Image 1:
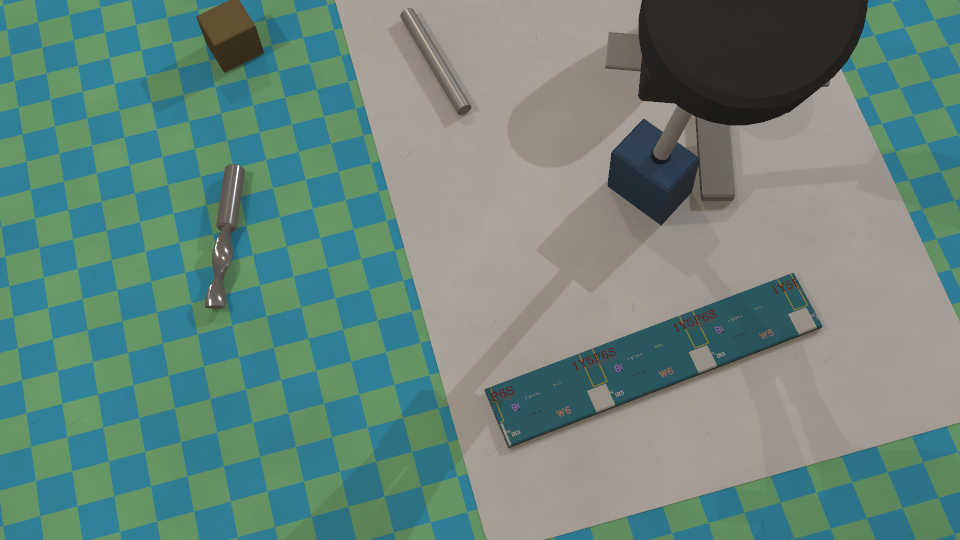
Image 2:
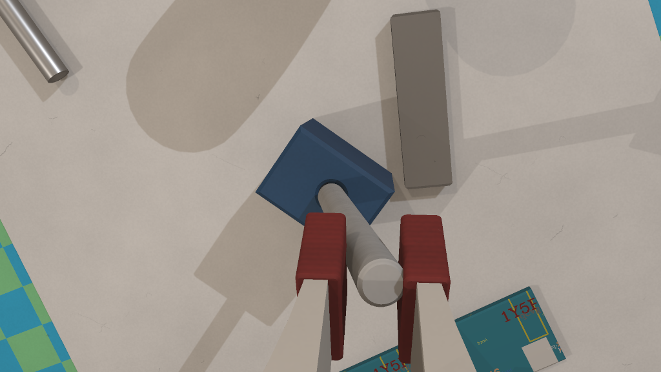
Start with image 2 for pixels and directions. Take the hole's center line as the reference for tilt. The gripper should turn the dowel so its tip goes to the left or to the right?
So the tip goes to the right.
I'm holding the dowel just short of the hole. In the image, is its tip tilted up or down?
Down
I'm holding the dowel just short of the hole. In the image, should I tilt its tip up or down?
Up
